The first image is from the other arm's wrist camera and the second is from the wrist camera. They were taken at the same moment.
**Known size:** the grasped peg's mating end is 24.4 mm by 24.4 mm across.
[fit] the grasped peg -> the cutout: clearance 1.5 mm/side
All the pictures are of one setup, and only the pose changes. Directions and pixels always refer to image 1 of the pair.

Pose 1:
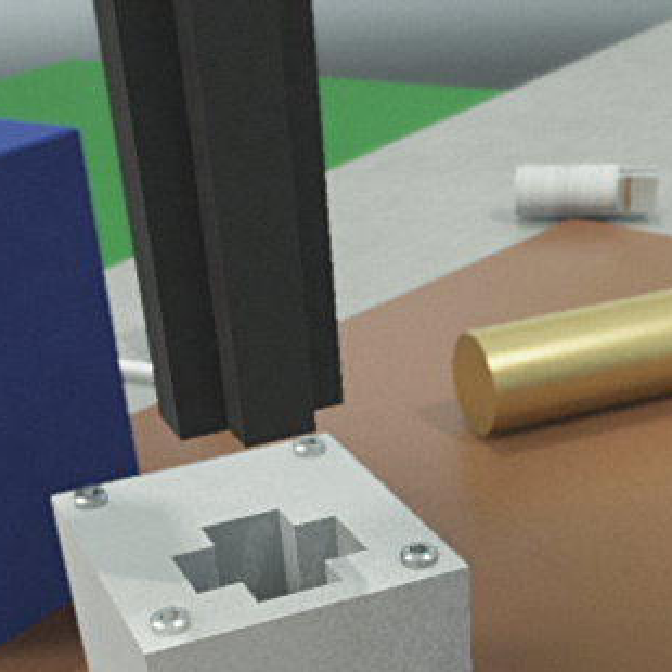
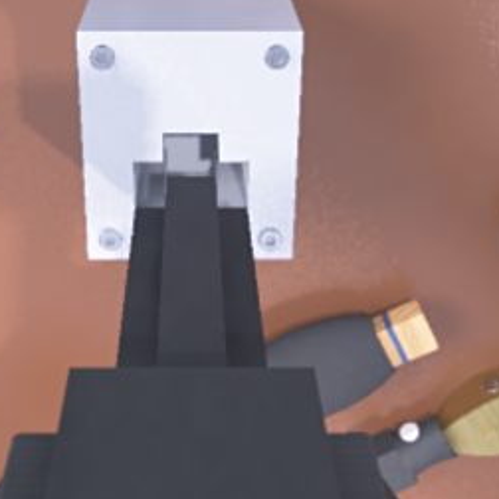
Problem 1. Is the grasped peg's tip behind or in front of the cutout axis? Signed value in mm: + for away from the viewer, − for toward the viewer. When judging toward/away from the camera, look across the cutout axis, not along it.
0.0
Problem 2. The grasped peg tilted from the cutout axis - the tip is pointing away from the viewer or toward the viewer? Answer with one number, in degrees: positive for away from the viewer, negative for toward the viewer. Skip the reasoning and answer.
0
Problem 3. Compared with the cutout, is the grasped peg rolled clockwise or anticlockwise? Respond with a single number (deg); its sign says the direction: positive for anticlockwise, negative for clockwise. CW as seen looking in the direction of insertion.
0
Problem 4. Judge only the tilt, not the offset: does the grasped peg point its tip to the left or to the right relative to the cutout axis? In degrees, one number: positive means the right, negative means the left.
0
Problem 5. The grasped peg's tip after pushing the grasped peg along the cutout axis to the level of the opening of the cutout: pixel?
x=268, y=553

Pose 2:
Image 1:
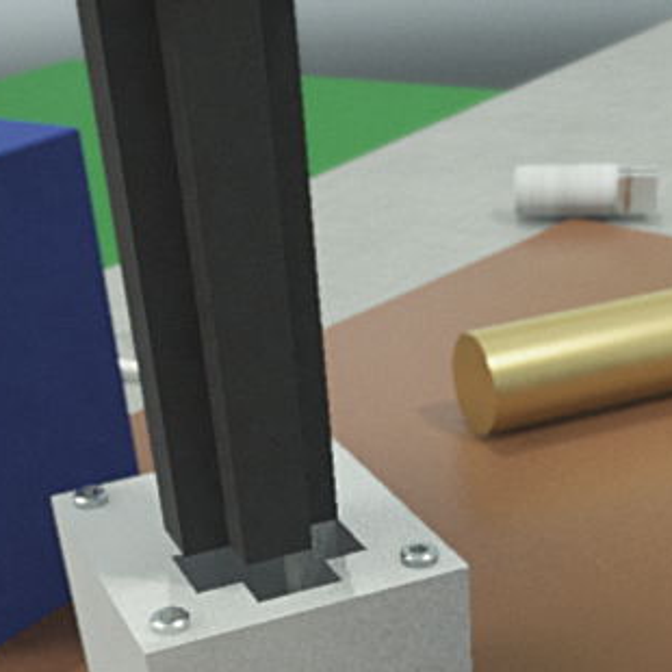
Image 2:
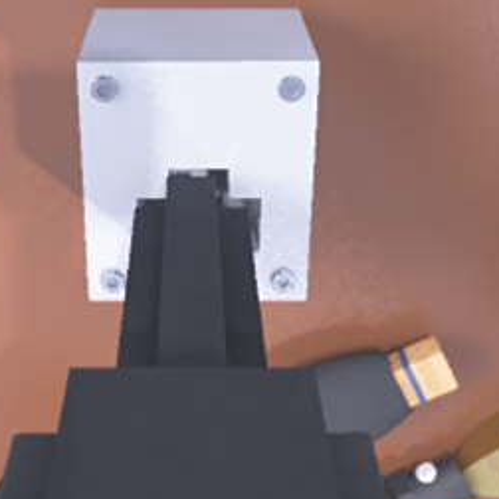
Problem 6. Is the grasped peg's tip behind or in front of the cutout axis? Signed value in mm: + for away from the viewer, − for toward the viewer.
+1.0
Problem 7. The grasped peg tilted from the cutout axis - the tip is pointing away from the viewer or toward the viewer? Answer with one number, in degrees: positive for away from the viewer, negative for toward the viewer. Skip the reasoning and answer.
0
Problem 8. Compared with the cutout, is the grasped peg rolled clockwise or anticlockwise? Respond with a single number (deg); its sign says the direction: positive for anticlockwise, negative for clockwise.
0
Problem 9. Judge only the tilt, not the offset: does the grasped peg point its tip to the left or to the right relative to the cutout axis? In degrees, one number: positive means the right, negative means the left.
0
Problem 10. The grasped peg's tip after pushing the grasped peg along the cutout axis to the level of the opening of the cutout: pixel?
x=254, y=551

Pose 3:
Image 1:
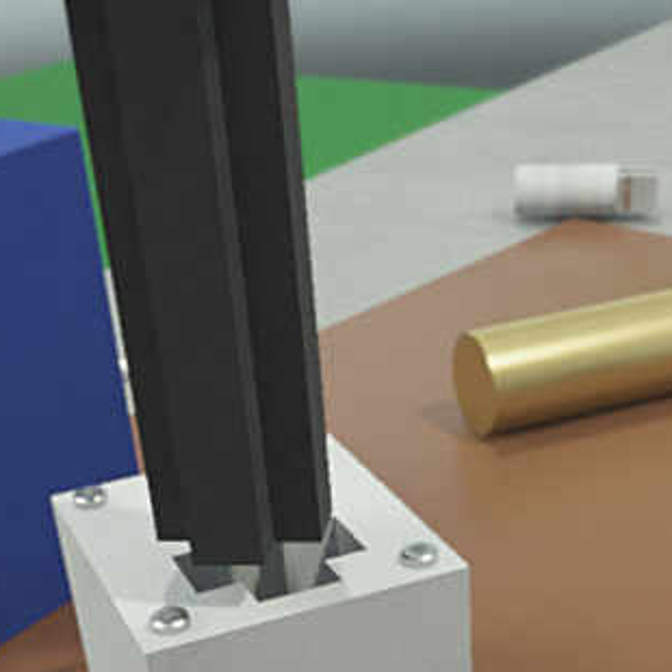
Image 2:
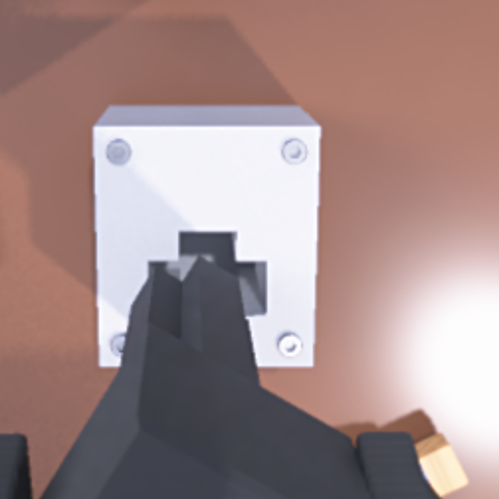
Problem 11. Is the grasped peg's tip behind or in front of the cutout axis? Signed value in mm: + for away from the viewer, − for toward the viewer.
-4.4
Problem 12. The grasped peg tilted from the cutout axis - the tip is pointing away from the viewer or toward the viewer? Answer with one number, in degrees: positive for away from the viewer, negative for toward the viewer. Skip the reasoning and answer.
0
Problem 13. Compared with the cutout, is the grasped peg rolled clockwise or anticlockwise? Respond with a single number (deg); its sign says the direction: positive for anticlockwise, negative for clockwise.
-31
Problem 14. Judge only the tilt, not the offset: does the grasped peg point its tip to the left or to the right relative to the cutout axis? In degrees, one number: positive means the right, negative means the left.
0
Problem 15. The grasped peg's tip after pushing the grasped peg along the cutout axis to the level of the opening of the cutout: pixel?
x=251, y=568

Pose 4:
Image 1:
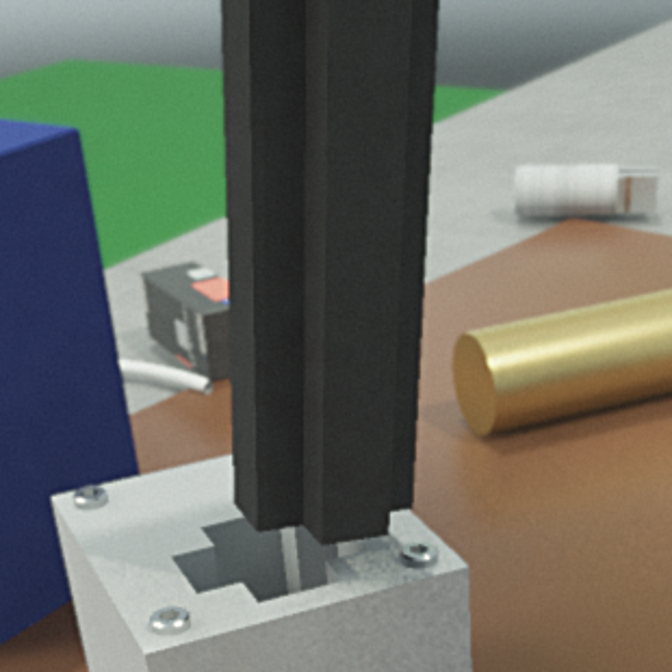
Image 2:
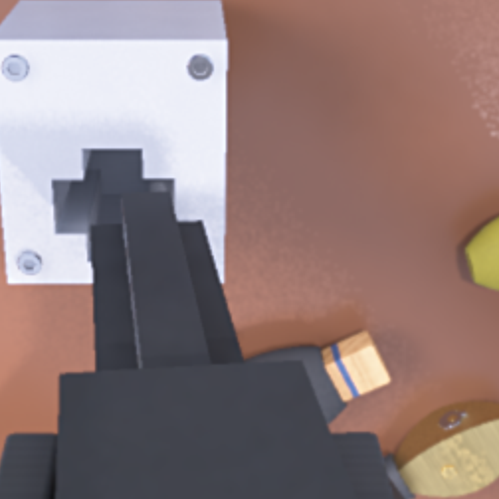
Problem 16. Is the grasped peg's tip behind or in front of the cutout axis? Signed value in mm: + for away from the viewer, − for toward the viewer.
-2.9
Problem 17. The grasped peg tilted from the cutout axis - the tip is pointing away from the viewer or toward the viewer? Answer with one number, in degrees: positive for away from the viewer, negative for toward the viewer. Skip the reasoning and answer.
-2
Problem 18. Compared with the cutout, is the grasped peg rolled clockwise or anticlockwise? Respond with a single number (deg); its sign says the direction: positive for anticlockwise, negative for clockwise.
0
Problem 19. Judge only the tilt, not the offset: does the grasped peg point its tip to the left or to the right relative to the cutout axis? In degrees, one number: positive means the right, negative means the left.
-6
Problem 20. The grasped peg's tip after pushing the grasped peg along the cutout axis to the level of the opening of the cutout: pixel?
x=328, y=556
